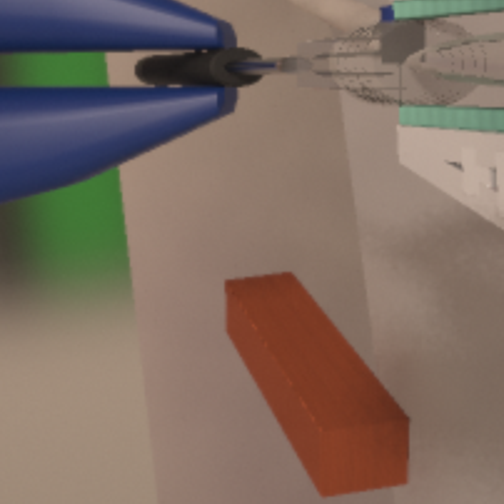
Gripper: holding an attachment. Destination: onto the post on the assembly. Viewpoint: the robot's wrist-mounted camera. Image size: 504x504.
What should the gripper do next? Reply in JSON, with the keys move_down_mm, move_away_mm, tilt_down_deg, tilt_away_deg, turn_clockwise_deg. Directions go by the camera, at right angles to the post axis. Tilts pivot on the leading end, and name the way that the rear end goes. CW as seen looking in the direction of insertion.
{"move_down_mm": -0.2, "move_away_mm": -0.1, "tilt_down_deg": 0, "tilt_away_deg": 0, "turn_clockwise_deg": 0}
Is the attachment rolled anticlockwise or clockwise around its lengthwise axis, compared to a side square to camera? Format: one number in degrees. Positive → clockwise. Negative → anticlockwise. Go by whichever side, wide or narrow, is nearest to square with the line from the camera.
1.4
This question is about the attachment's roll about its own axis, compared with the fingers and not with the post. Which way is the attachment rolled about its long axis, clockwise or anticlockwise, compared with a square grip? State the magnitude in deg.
clockwise, 1.5 deg
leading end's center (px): (329, 64)
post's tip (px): (296, 65)
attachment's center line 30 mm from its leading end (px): (458, 61)
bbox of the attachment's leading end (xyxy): [295, 41, 364, 88]
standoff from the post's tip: 11.4 mm
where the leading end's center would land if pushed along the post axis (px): (296, 66)
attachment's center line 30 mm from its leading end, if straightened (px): (456, 60)
